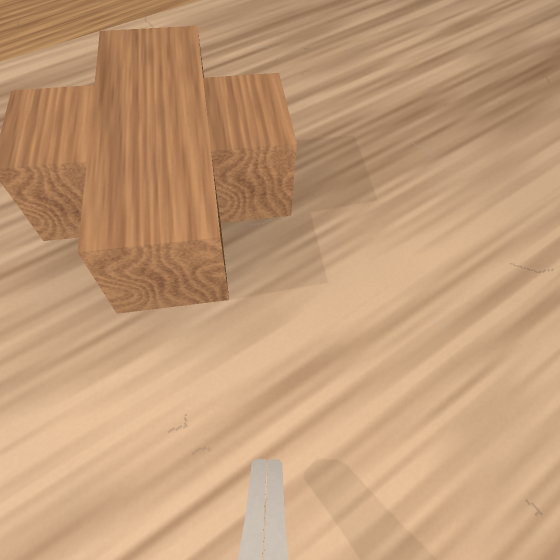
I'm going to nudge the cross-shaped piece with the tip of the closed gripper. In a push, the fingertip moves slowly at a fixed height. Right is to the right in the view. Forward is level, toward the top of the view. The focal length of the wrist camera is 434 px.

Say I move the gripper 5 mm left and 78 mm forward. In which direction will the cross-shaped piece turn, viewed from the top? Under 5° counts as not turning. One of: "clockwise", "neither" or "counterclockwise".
counterclockwise
